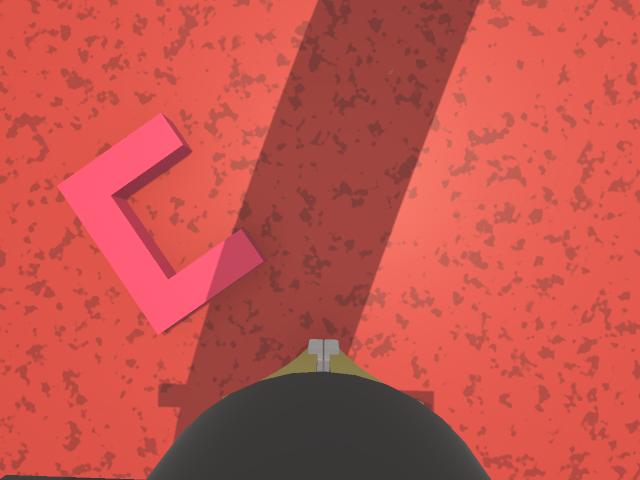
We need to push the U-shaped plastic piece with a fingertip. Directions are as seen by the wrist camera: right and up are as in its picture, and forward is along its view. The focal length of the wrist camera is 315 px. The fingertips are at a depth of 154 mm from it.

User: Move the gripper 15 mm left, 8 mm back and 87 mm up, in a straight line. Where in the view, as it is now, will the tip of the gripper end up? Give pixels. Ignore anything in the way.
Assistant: (292, 175)

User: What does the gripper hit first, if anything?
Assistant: Nothing
